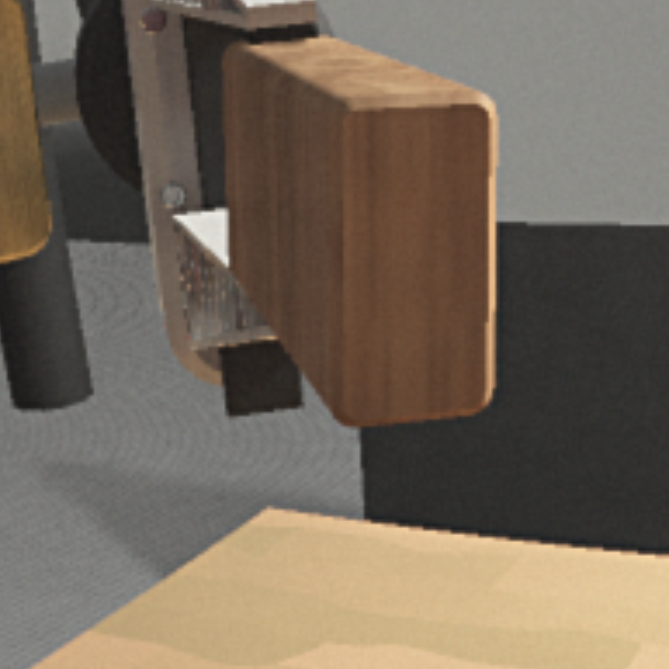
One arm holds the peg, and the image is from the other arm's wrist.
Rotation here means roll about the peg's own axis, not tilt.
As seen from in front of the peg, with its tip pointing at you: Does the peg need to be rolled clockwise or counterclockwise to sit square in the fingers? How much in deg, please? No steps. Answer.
counterclockwise, 4°

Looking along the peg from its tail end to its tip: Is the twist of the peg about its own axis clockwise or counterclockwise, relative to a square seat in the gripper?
counterclockwise

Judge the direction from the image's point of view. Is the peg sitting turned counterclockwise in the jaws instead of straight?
no

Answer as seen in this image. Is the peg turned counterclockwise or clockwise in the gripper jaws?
clockwise
